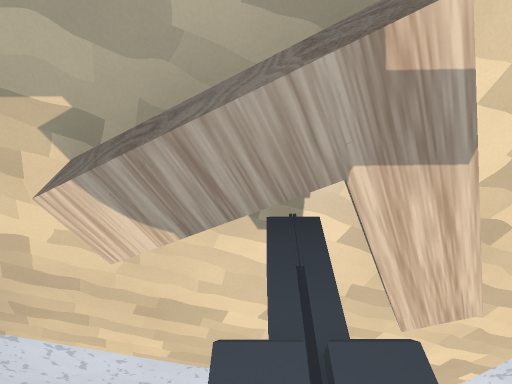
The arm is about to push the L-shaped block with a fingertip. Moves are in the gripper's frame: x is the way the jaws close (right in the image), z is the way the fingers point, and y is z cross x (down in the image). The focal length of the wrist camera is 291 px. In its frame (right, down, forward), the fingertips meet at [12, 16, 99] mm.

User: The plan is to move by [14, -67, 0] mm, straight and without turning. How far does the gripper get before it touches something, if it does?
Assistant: About 12 mm

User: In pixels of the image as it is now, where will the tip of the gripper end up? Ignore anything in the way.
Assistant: [379, 4]

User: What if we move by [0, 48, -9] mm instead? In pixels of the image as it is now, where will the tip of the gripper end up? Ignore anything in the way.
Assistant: [286, 336]

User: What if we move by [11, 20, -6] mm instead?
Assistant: [319, 289]

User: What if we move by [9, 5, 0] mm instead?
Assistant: [315, 249]
